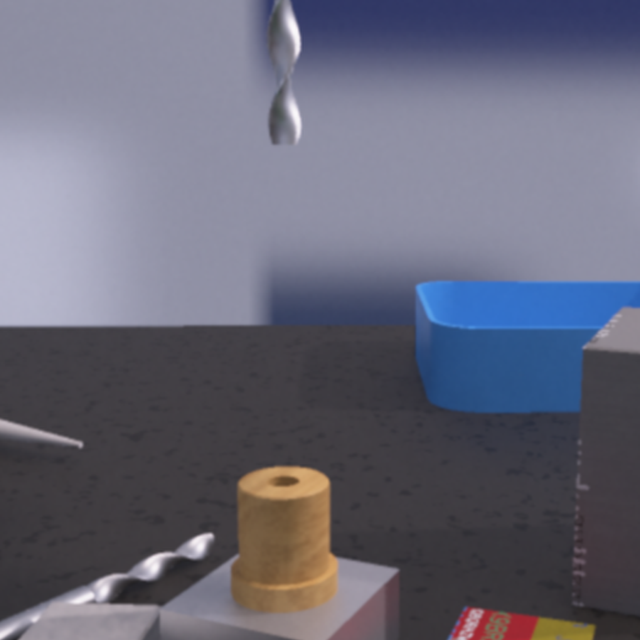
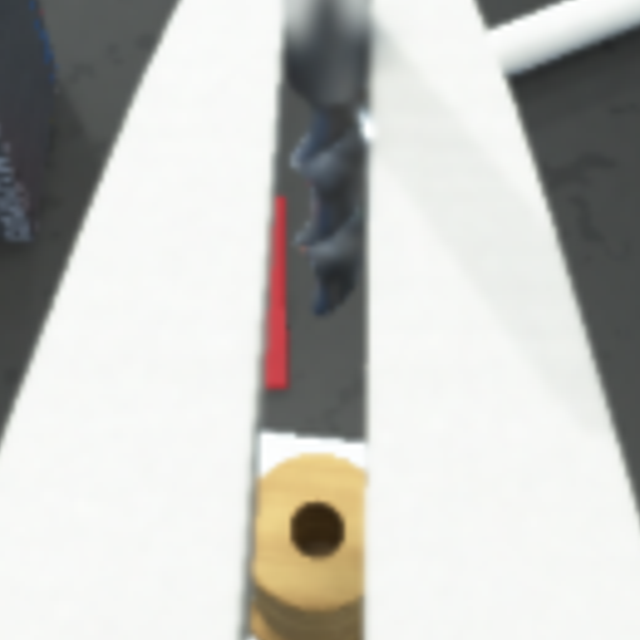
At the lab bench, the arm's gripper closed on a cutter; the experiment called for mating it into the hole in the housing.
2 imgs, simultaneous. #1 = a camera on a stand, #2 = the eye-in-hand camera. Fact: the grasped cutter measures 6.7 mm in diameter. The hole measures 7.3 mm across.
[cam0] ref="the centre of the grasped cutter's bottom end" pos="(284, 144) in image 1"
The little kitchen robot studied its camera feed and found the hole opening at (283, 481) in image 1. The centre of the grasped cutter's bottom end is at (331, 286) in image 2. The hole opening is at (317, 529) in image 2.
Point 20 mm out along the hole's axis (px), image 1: (282, 395)
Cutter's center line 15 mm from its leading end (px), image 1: (283, 70)
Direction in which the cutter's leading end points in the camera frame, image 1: [-0.01, 0.98, 0.19]
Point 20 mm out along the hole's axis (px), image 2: (315, 482)
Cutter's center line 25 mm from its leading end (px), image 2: (329, 170)
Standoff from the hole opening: 74.6 mm
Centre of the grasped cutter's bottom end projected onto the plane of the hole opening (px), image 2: (334, 511)
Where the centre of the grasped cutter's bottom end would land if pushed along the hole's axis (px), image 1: (288, 485)
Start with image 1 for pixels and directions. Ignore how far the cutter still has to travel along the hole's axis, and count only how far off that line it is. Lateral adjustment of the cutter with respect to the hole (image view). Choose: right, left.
Left
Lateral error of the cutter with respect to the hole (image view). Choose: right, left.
Right
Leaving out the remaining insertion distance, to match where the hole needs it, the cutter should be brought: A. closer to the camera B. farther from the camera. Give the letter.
B
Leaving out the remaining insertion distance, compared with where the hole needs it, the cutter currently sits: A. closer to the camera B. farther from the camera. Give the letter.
A
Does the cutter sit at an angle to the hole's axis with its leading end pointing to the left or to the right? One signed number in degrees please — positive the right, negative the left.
0
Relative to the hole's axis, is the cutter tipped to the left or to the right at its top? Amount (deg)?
0°
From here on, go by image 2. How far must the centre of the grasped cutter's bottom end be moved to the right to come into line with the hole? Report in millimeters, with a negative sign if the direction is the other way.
-2.3
